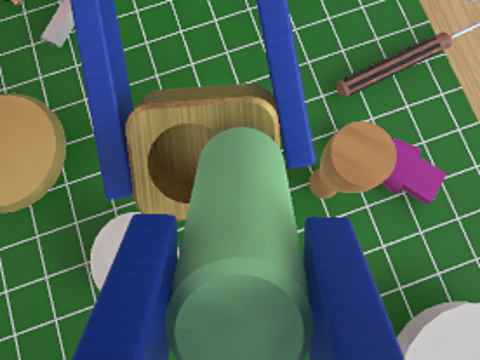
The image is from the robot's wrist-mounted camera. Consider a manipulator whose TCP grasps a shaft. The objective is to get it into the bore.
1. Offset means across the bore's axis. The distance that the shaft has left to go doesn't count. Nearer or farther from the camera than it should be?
nearer
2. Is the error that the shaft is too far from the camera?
No
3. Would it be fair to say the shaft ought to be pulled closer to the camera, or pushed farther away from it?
pushed
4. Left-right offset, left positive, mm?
-15.8 mm
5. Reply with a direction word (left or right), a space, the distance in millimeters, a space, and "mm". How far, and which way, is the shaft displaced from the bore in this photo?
right 15.8 mm
